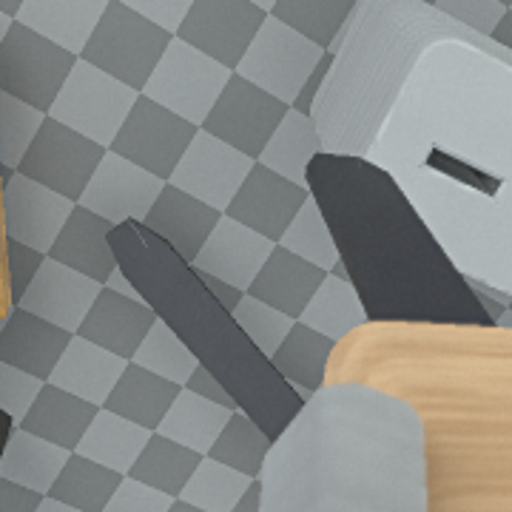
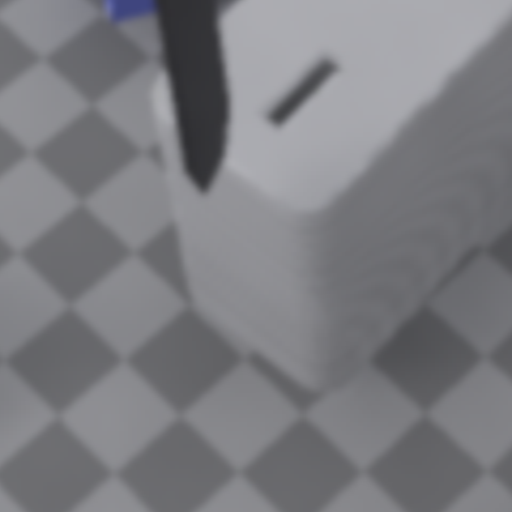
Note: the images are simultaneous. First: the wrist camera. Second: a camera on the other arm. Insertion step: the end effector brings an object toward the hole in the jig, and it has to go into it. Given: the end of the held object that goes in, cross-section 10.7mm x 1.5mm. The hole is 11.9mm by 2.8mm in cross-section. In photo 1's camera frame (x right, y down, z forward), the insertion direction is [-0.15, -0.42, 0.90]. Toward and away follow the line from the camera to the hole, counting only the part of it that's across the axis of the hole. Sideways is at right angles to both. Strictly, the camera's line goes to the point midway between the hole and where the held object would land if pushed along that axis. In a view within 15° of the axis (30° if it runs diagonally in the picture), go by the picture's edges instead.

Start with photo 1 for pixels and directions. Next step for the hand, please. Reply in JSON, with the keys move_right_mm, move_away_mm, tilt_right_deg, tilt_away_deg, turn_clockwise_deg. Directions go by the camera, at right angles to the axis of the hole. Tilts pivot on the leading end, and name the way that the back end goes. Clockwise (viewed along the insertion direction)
{"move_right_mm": 13.9, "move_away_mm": 15.3, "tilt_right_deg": -2, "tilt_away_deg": 0, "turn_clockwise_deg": 20}
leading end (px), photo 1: (337, 157)
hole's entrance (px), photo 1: (464, 174)
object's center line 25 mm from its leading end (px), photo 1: (372, 218)
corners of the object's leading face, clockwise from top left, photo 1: (315, 152), (359, 156), (358, 162), (315, 158)
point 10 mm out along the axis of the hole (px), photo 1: (481, 196)
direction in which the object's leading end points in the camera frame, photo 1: [-0.18, -0.40, 0.90]
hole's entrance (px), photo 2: (302, 89)
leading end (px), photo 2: (213, 174)
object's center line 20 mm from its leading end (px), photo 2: (198, 79)
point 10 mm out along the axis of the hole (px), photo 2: (298, 46)
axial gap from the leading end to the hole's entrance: 9 mm
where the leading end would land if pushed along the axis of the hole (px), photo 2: (219, 211)
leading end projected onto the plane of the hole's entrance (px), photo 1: (329, 138)
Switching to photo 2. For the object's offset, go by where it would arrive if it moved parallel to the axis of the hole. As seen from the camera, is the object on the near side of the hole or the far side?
near
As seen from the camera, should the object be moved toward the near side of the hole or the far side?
far
